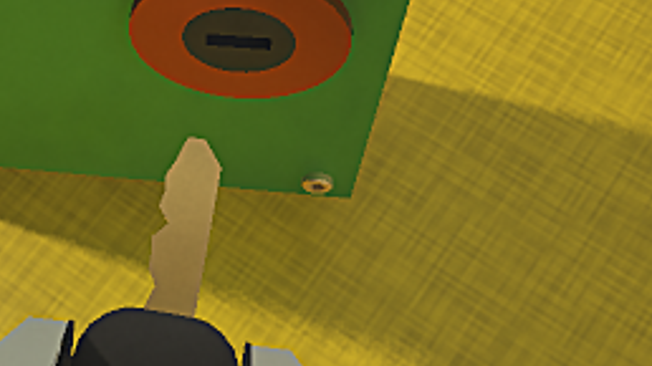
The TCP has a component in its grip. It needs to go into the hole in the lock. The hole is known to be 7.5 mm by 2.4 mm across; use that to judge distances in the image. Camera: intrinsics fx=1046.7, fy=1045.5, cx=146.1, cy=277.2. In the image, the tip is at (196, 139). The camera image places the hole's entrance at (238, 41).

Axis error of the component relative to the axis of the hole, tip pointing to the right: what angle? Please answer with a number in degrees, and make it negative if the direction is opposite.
3.3
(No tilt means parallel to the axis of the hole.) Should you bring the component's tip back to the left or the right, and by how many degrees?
The left, 3.3°
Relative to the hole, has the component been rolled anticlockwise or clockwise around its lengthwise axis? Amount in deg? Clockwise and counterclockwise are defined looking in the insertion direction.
clockwise, 4.7 degrees
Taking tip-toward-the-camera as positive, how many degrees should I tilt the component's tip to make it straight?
-20.5 degrees
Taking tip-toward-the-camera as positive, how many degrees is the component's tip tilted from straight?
20.5 degrees
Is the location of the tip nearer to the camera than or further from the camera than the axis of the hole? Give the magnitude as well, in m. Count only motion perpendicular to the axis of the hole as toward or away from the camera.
further, 0.0110 m
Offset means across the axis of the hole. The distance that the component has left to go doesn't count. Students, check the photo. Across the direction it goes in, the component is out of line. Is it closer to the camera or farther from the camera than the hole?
Farther
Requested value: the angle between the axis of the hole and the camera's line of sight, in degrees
56.9 degrees
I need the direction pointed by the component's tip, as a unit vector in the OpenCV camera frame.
[0.17, -0.98, -0.01]
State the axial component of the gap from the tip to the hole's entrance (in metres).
0.0073 m
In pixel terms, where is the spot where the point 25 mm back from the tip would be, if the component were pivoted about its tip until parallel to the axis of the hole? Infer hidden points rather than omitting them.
(172, 333)
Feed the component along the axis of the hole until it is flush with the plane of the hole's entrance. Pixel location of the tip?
(203, 87)
